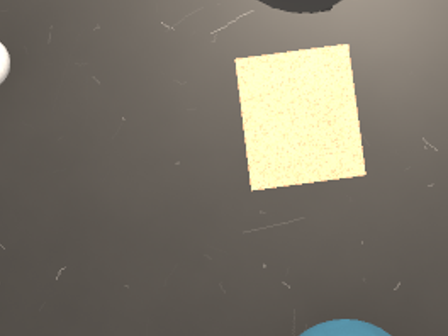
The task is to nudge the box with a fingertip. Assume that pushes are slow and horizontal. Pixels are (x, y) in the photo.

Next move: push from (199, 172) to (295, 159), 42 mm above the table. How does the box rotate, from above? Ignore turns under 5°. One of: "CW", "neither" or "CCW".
CCW
